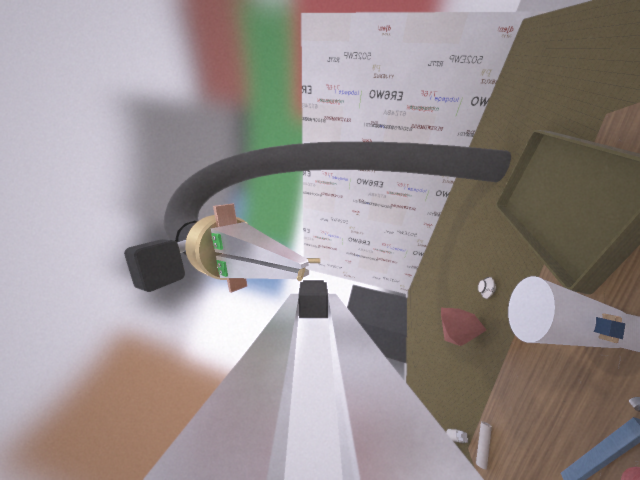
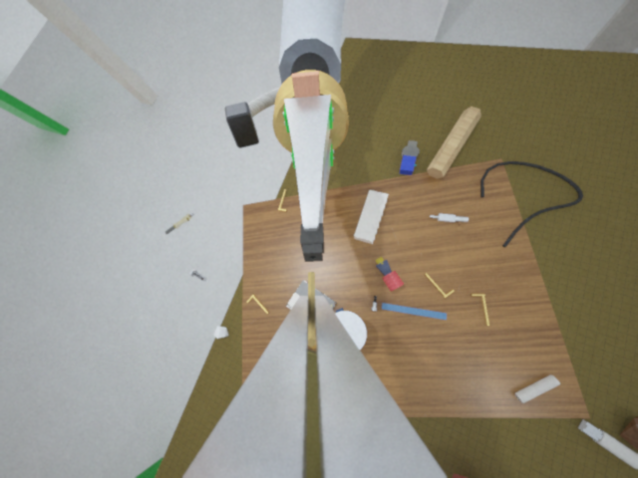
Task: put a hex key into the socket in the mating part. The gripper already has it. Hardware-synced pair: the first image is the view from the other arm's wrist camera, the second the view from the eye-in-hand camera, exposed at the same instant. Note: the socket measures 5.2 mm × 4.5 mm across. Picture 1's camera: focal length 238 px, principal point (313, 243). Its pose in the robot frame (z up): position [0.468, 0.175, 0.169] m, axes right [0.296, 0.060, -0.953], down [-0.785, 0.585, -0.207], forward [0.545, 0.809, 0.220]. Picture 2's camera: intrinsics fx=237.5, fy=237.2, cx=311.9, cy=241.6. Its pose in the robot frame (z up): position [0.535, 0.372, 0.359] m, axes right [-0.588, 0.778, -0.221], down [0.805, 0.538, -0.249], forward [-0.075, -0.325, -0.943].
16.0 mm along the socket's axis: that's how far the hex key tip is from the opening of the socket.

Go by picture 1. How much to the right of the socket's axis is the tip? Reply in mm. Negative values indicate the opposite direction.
-10.3
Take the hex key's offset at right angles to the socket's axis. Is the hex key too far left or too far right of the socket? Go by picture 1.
left
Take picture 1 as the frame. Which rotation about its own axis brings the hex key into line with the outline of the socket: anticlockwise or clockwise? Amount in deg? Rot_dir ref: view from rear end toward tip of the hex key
Can't tell exactly from this view: probably between 26 degrees clockwise and 9 degrees anticlockwise. A closer look or another angle would help.
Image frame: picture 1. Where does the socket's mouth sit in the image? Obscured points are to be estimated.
(313, 288)
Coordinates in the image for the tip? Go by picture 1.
(299, 278)
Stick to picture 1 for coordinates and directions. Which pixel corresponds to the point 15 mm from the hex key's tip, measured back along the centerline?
(301, 271)
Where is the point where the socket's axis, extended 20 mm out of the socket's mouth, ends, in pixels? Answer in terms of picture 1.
(313, 277)
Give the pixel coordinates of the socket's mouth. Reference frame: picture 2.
(313, 257)
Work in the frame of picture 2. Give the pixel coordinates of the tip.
(311, 272)
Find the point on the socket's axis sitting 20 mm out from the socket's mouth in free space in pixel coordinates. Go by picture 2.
(313, 284)
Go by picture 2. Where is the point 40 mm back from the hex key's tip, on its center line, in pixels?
(311, 340)
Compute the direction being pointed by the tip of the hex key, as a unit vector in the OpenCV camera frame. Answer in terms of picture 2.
[0.00, -0.89, 0.46]
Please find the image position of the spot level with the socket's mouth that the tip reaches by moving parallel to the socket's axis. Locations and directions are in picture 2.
(311, 250)
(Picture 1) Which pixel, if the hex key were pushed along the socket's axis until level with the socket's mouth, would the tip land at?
(298, 288)
